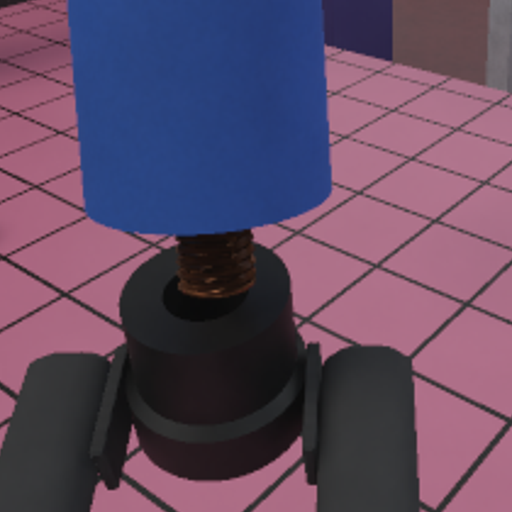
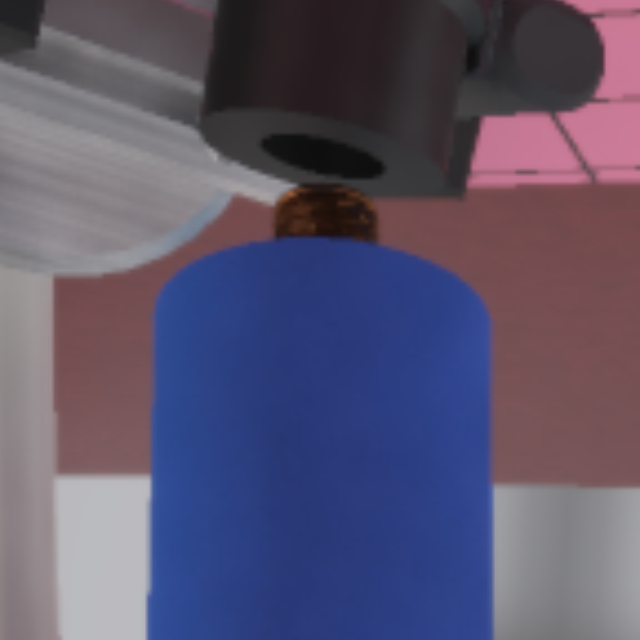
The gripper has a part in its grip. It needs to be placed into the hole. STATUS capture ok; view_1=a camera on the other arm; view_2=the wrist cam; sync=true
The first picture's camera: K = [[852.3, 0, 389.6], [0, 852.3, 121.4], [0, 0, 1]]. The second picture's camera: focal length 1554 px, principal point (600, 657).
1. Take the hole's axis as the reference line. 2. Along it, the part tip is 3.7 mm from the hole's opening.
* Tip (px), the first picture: (217, 284)
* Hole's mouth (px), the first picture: (206, 290)
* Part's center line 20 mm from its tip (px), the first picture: (207, 131)
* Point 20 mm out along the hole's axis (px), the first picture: (186, 166)
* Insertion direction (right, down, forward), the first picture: [0.01, 0.85, 0.53]
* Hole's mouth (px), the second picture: (323, 157)
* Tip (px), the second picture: (326, 210)
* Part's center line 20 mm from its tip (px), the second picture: (325, 407)
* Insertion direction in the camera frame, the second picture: [0.15, -0.99, 0.01]
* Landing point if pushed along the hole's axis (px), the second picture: (333, 170)
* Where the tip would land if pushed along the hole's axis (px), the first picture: (221, 305)

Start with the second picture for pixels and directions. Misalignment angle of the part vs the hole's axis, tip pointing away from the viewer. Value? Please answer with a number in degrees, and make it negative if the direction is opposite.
18

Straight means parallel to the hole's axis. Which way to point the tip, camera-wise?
Toward the camera.

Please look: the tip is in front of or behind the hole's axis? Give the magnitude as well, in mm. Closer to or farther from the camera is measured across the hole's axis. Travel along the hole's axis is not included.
4 mm behind

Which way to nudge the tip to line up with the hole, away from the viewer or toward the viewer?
Toward

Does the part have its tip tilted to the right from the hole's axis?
No

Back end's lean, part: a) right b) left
a

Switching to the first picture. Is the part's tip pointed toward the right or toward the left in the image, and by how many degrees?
Toward the left, 4°

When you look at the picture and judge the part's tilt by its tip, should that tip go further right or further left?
The tip should go further right.

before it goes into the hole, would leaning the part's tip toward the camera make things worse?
yes
